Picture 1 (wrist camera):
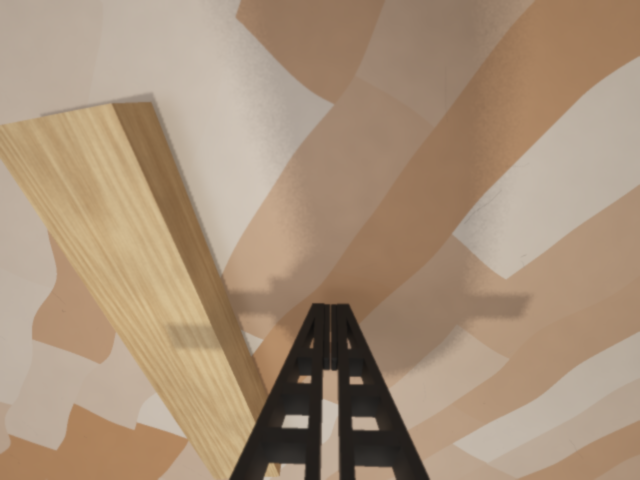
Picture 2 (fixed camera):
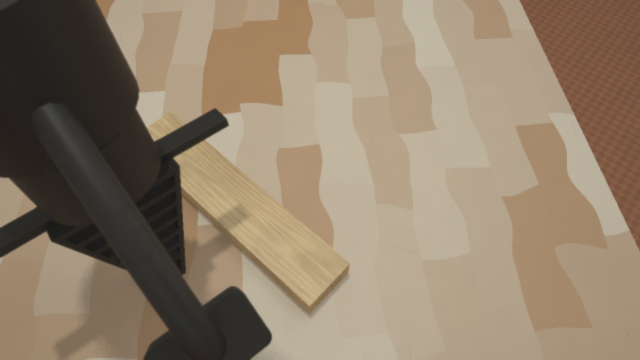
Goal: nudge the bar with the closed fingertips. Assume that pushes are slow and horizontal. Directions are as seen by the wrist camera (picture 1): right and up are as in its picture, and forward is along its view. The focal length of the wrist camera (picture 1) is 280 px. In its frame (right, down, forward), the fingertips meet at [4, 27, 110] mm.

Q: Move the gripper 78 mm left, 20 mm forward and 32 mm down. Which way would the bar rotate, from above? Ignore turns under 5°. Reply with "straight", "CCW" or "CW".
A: CW

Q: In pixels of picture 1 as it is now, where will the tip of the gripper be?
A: [159, 367]
